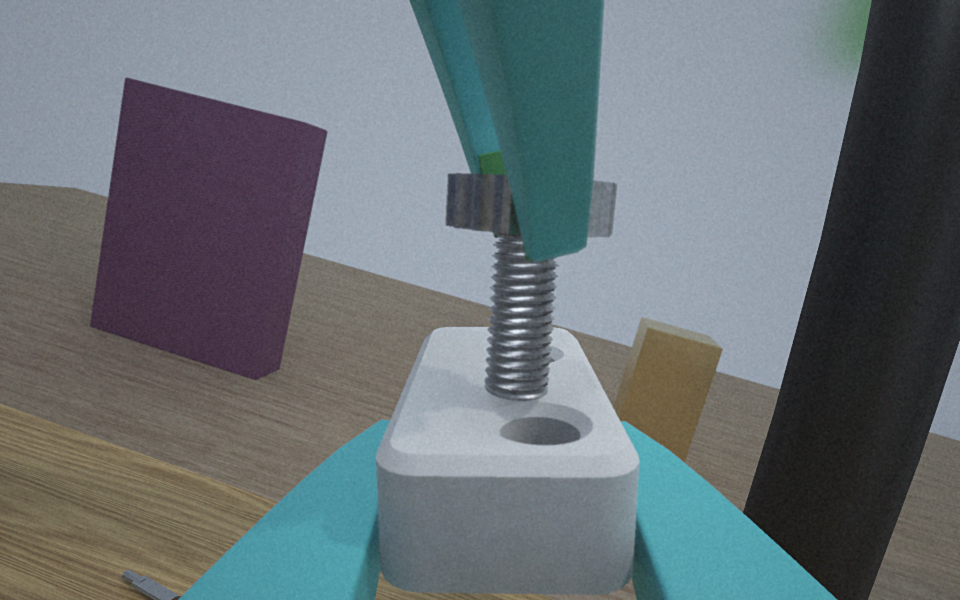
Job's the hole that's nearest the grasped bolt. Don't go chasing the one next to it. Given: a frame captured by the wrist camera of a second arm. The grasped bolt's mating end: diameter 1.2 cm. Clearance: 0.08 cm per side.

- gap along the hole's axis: 2.1 mm
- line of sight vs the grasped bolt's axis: 71°
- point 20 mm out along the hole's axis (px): (542, 305)

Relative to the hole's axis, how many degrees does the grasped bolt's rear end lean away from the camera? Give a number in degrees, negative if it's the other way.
2

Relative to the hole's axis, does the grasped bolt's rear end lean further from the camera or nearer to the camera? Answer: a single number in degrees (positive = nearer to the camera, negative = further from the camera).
-2
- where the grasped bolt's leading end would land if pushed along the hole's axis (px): (515, 400)
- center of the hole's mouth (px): (539, 421)
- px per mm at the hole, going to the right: 6.0
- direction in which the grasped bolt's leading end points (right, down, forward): [-0.06, 0.98, 0.18]
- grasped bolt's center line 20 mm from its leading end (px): (523, 282)
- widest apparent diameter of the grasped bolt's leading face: 63 px
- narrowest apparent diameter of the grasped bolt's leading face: 21 px

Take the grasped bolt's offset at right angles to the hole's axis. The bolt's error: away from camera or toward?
Away from the camera.

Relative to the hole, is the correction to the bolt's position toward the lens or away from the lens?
Toward the lens
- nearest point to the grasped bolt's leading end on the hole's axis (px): (540, 410)
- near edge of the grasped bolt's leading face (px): (515, 401)
